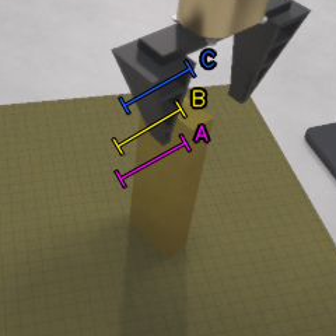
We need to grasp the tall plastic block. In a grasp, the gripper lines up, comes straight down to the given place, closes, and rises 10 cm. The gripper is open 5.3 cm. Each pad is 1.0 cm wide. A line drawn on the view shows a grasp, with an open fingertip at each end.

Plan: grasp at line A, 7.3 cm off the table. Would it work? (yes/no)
yes
